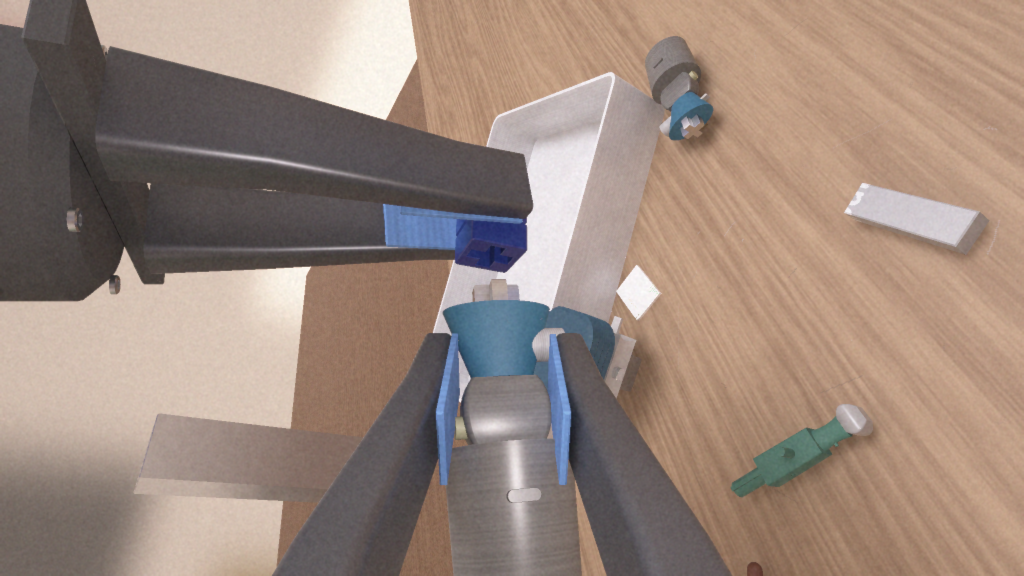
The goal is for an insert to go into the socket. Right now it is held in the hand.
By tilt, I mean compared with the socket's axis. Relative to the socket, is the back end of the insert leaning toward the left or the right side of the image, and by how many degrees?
Toward the right side, 5 degrees
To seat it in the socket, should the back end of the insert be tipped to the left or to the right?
left
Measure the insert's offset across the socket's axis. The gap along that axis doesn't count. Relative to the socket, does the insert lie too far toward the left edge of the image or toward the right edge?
It lies too far toward the right edge.
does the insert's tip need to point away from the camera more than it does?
yes
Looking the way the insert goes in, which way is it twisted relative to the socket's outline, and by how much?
Counterclockwise, 12°
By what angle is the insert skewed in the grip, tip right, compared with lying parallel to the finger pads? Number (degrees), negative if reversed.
-5
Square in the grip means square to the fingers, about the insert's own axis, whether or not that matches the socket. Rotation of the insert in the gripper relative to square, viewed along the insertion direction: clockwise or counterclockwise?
Clockwise
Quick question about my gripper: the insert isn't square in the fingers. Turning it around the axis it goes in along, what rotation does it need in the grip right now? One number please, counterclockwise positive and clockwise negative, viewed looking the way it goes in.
10°
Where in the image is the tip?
(495, 287)
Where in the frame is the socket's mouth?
(490, 257)
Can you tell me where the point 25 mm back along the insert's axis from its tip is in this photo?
(501, 369)
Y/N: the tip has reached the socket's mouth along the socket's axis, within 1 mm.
No
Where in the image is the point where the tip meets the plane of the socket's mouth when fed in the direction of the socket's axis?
(495, 255)
